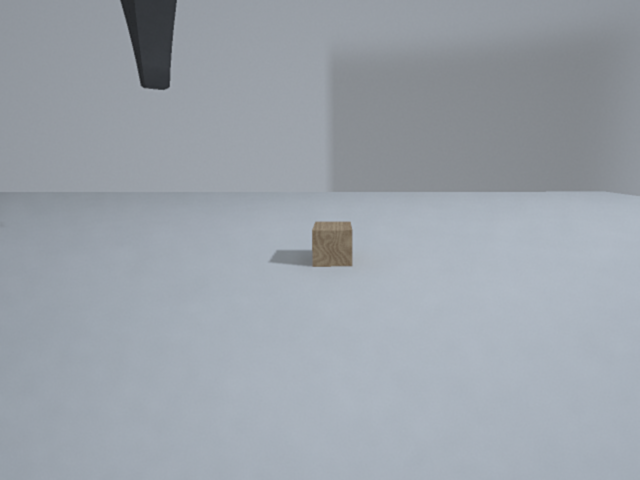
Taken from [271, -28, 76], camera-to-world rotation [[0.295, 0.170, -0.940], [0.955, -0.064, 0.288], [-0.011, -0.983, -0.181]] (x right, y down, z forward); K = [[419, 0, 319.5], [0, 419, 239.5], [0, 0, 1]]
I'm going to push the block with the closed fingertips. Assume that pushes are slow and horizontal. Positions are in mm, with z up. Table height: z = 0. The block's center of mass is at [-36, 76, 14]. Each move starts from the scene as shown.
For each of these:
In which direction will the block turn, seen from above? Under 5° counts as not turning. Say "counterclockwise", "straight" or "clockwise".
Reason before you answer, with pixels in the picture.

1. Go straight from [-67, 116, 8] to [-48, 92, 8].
Center of mass: [332, 242]
Path: [363, 240] to [345, 245]
The line of the push goes through the center of mass.
That leaves almost no lever to turn it.
Answer: straight

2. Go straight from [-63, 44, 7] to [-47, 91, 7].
Center of mass: [332, 242]
Path: [285, 247] to [345, 246]
Looking along the push, its line passes 15 mm left of the center of mass.
Pushing on the left turns it clockwise.
Answer: clockwise

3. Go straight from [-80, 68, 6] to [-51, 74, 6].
Center of mass: [332, 242]
Path: [307, 242] to [323, 248]
Looking along the push, its line passes 1 mm left of the center of mass.
That leaves almost no lever to turn it.
Answer: straight

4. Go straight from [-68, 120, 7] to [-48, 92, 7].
Center of mass: [332, 242]
Path: [367, 241] to [346, 247]
The line of the push goes through the center of mass.
That leaves almost no lever to turn it.
Answer: straight
